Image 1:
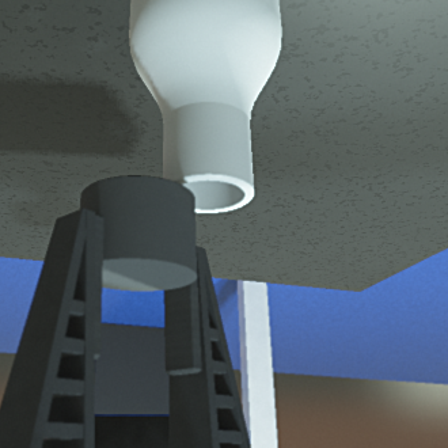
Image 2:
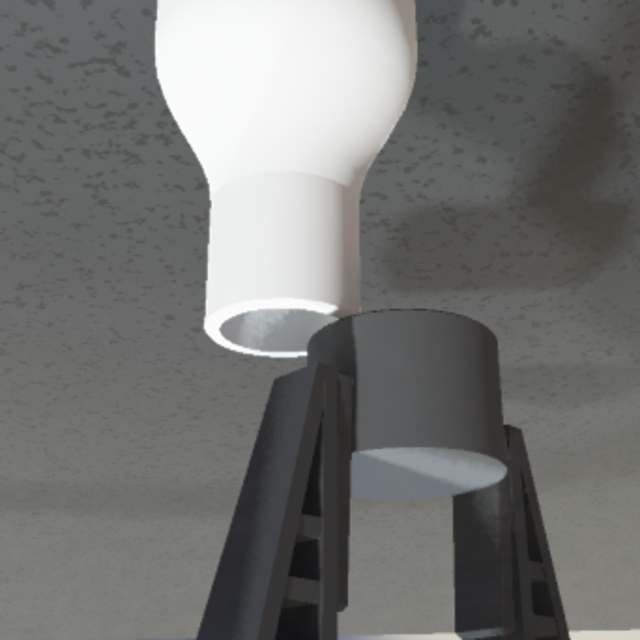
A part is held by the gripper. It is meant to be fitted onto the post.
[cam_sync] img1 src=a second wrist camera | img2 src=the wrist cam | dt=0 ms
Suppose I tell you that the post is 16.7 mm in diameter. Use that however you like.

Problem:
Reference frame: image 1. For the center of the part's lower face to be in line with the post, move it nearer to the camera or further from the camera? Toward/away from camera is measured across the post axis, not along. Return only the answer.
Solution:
Further

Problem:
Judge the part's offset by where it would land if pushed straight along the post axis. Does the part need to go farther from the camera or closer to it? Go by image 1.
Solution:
Farther from the camera, by 2.1 mm.

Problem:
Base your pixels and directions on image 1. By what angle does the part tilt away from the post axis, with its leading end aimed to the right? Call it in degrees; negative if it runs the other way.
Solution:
0

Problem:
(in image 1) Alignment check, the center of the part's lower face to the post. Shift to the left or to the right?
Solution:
Right

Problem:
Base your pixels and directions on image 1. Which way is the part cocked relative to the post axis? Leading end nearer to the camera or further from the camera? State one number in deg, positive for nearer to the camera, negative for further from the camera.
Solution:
1
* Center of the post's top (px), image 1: (207, 196)
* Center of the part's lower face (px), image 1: (137, 197)
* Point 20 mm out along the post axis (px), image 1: (210, 306)
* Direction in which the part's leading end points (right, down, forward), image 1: [0.03, -0.89, 0.46]
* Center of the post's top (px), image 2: (283, 331)
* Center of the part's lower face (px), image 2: (402, 345)
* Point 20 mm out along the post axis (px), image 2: (280, 520)
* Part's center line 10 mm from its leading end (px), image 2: (404, 435)
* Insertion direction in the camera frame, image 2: [-0.04, -0.90, 0.43]
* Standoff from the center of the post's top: 1.5 mm
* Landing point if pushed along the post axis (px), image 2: (401, 332)
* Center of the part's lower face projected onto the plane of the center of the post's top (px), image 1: (138, 190)

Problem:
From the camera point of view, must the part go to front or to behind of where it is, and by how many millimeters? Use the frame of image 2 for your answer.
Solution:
To front, 0.9 mm

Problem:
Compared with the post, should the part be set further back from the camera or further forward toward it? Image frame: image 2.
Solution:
Further forward
